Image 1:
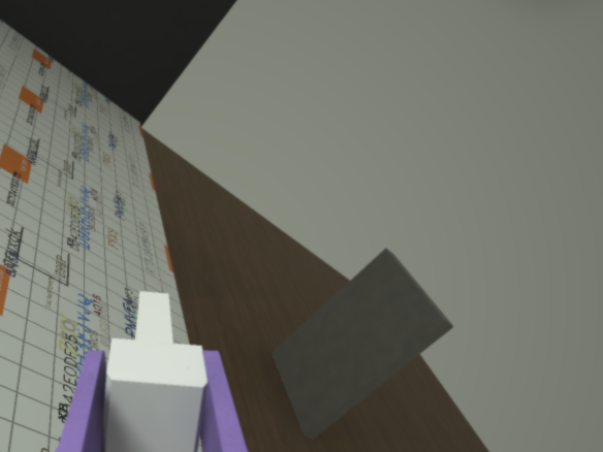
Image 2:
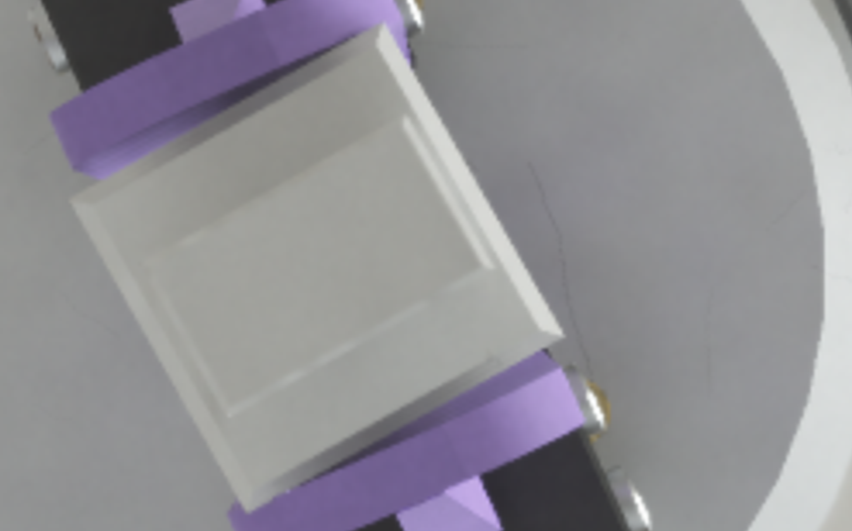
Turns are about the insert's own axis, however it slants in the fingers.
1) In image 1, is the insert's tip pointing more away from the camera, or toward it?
away
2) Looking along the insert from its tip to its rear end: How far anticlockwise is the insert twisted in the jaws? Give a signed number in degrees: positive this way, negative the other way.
5.4
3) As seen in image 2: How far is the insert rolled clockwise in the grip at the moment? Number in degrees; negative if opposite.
-5.4
